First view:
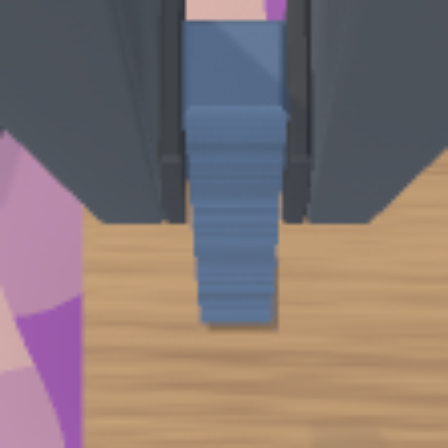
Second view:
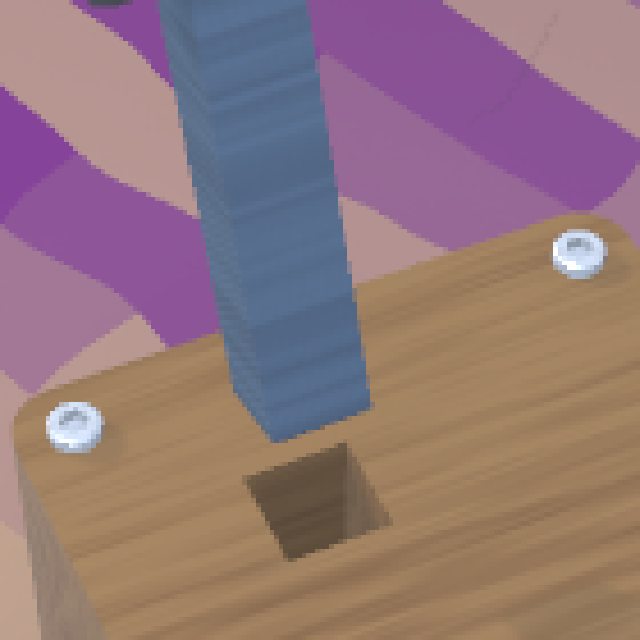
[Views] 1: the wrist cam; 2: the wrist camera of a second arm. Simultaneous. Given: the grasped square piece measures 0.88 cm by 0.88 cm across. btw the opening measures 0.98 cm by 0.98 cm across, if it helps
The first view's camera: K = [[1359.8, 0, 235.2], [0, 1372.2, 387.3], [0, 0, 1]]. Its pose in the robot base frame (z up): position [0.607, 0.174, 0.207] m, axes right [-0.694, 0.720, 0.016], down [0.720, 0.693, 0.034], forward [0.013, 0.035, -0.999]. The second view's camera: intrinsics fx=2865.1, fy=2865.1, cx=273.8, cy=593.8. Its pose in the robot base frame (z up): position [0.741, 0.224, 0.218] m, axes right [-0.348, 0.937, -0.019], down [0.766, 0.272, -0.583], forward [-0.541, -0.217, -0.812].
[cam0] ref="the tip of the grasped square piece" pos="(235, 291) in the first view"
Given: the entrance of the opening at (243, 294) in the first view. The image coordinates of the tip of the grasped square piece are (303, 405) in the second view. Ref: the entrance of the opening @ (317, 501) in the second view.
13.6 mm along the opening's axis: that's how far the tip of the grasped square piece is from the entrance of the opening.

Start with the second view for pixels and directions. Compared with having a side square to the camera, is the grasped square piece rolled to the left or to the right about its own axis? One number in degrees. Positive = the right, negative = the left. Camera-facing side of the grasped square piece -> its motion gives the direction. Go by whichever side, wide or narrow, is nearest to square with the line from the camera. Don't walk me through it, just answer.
17
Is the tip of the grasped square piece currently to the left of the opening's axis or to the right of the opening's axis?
Left
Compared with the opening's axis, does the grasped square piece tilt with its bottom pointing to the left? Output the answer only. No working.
No
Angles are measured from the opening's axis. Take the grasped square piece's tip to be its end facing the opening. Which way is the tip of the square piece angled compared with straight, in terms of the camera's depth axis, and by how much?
Toward the camera, 16°
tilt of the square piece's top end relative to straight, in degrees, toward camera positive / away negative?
-16°
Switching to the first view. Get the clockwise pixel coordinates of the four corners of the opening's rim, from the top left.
(206, 258), (279, 258), (279, 331), (206, 331)
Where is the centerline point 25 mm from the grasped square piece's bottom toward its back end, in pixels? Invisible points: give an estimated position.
(235, 213)
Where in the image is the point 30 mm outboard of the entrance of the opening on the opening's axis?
(248, 285)
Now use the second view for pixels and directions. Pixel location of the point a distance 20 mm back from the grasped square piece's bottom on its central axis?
(265, 196)
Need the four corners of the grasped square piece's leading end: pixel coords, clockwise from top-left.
(243, 398), (327, 367), (363, 412), (277, 443)
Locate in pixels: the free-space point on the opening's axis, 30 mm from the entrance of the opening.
(315, 265)
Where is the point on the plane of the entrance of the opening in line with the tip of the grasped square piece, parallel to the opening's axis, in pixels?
(304, 505)
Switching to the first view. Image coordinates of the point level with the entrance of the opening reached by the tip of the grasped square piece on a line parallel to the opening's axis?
(234, 294)
